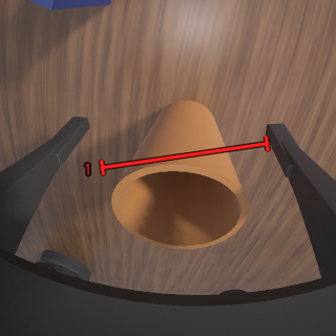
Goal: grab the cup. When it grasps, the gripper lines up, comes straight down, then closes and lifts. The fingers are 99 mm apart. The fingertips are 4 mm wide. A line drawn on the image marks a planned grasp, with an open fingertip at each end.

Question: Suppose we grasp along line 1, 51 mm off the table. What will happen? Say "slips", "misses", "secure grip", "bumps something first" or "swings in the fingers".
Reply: secure grip
